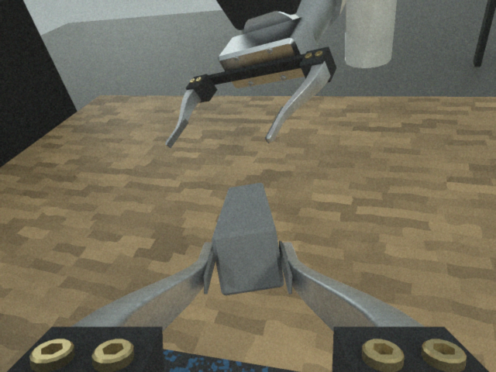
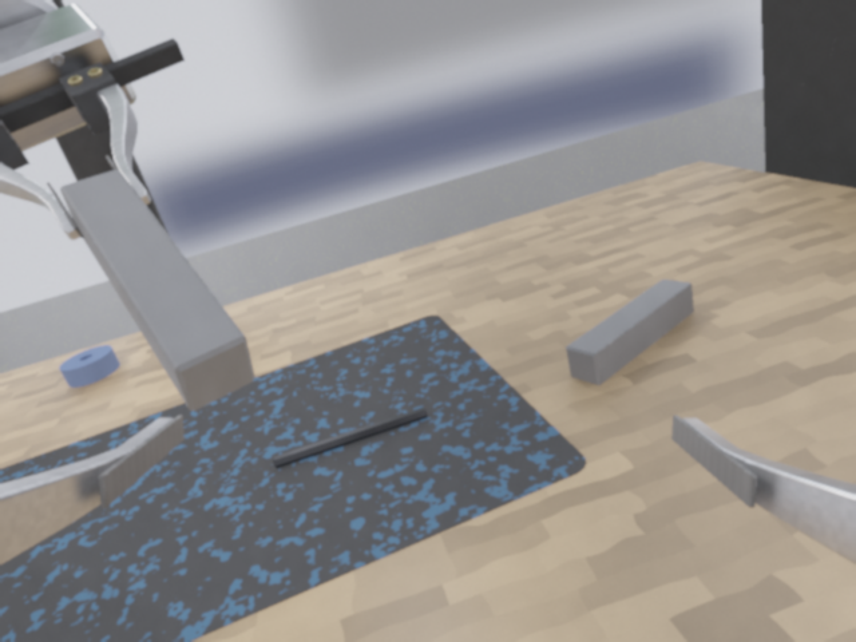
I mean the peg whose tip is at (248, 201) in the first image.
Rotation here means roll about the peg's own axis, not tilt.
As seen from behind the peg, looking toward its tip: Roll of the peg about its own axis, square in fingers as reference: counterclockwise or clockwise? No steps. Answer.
counterclockwise

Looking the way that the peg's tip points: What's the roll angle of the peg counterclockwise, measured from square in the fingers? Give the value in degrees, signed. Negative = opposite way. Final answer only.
9

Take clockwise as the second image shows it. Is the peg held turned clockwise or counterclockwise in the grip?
clockwise
